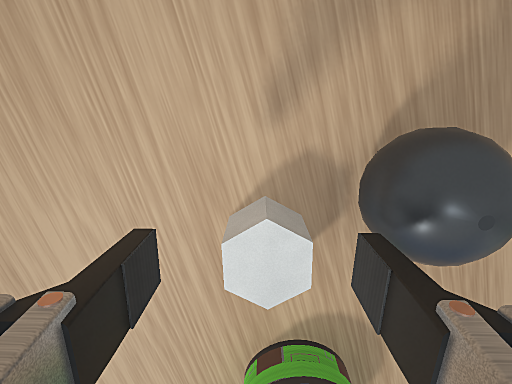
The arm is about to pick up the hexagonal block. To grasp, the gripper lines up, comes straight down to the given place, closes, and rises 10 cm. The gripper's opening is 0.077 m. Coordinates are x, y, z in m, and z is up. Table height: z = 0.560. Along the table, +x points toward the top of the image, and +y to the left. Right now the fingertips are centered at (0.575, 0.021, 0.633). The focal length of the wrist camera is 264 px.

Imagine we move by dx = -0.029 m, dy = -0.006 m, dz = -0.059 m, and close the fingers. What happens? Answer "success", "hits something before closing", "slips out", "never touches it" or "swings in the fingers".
success

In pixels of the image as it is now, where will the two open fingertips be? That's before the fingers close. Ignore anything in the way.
(205, 248) and (326, 251)

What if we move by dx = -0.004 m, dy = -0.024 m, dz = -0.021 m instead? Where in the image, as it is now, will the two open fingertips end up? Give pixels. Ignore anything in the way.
(227, 240) and (390, 244)

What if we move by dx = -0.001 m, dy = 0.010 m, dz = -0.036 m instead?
(165, 221) and (312, 224)

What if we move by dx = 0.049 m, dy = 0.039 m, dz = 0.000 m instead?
(29, 128) and (253, 133)

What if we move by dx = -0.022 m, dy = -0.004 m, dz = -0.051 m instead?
(200, 245) and (328, 247)

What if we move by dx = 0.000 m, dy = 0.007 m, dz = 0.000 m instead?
(141, 255) and (336, 260)

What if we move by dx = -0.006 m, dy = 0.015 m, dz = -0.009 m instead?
(132, 257) and (309, 260)

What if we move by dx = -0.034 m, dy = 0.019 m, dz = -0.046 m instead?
(161, 266) and (289, 269)
